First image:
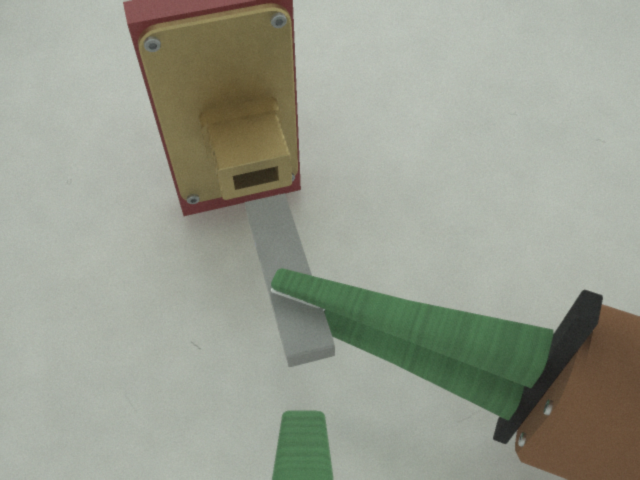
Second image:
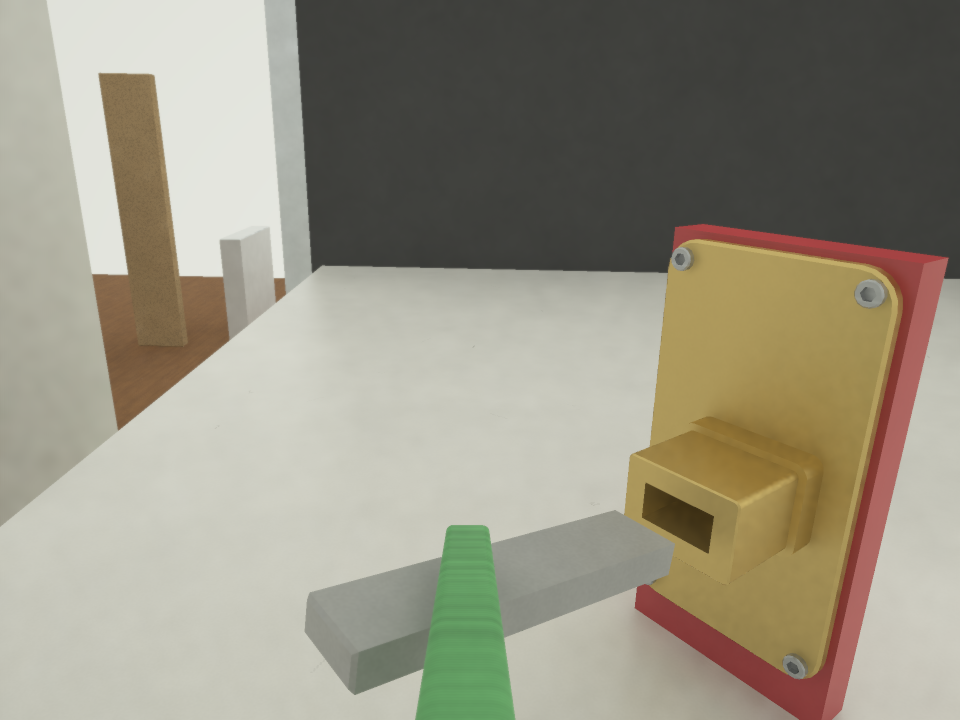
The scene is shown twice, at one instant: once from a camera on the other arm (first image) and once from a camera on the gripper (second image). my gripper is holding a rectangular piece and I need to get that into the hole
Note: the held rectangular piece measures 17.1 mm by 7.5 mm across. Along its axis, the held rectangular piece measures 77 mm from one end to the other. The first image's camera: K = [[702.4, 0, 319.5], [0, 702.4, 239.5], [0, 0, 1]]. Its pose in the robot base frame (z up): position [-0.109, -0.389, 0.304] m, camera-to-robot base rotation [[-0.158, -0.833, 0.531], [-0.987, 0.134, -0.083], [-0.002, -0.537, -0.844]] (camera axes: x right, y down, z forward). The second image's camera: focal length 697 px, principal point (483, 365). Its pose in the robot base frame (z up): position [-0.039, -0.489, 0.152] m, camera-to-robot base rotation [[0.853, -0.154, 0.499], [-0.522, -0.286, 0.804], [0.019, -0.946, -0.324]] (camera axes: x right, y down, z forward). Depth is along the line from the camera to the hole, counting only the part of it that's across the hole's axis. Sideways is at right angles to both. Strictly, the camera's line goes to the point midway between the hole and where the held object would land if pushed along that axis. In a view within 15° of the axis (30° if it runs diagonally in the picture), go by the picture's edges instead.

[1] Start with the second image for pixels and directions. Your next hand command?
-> Tilt the rectangular piece's back end 6 degrees down in the image and 5 degrees farther from the camera, pivoting on its tip. Shift the rectangular piece 1.4 mm up in the image. Then slide it straight in.
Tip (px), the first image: (265, 202)
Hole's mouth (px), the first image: (256, 178)
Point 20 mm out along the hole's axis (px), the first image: (267, 215)
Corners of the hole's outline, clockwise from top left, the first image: (232, 176), (277, 166), (279, 180), (235, 190)
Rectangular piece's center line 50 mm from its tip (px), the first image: (293, 296)
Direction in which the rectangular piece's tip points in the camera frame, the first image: [-0.26, -0.73, 0.63]
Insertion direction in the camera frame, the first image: [-0.27, -0.81, 0.52]
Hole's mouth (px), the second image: (675, 516)
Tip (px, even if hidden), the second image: (643, 540)
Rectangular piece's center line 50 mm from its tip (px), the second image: (465, 597)
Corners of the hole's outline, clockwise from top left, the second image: (645, 482), (714, 516), (708, 554), (641, 517)
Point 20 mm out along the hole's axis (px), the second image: (618, 545)
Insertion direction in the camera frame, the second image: [0.79, -0.19, 0.59]
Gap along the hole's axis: 12.8 mm
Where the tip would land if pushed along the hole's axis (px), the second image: (678, 522)
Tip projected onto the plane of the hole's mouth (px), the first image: (258, 179)
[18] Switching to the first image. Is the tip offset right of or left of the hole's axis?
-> Right
